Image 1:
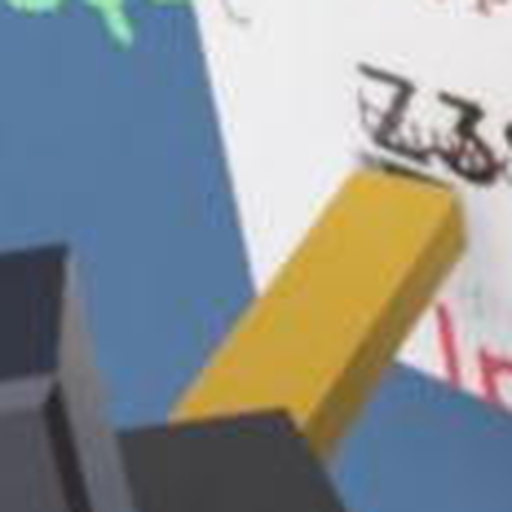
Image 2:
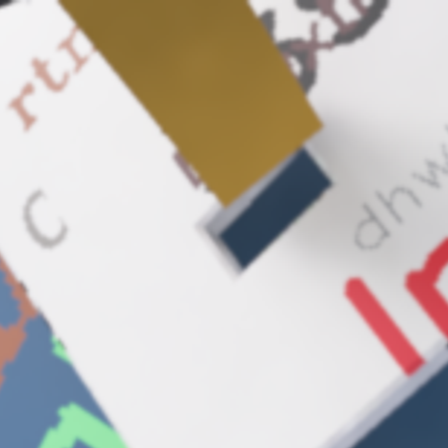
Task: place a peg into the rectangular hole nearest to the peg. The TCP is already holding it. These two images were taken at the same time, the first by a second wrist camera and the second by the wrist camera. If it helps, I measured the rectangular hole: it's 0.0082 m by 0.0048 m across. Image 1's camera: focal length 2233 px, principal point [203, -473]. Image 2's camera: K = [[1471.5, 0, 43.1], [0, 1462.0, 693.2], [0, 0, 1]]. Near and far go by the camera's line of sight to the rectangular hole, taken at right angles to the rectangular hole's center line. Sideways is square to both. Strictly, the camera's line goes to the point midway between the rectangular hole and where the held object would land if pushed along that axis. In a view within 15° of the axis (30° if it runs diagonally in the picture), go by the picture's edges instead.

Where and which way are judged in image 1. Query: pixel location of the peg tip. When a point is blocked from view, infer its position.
[413, 201]

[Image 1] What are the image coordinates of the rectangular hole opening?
[408, 197]

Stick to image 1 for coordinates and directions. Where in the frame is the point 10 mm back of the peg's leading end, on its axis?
[343, 303]

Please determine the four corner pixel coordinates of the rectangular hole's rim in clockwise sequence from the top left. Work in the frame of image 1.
[354, 149], [453, 188], [463, 246], [364, 206]

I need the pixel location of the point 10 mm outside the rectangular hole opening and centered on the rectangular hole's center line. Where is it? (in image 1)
[314, 288]

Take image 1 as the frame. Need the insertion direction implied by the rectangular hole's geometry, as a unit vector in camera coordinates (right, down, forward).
[0.65, -0.38, 0.65]

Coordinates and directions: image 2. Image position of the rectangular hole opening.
[263, 204]

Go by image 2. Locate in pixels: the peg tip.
[258, 148]

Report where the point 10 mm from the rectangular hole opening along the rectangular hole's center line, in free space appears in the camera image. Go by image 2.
[183, 154]

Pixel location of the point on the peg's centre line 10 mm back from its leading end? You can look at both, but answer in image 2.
[201, 67]

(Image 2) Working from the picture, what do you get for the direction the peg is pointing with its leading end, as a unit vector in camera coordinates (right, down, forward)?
[0.45, 0.14, 0.88]

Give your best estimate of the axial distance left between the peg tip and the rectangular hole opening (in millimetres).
1.9

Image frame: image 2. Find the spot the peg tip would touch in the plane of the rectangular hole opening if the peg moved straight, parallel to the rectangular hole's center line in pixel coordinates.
[272, 158]

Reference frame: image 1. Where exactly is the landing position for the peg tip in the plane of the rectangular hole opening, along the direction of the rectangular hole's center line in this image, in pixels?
[430, 184]

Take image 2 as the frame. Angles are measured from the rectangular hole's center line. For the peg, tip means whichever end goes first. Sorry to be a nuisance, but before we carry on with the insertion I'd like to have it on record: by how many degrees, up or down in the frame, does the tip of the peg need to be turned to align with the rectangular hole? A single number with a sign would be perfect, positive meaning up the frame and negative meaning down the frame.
+11°

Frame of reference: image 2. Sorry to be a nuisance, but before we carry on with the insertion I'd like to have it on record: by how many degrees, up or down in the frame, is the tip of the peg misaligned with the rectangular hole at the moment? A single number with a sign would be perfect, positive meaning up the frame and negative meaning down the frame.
-11°

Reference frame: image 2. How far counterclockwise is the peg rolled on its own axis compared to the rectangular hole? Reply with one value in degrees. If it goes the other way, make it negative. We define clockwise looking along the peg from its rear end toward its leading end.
0

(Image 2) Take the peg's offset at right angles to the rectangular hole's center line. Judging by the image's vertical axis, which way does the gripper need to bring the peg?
Down

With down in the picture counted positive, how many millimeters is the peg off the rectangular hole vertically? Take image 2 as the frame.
-2.6 mm

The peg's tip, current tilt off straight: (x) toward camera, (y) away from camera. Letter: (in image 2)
y

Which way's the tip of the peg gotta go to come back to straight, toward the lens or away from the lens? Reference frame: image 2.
Toward
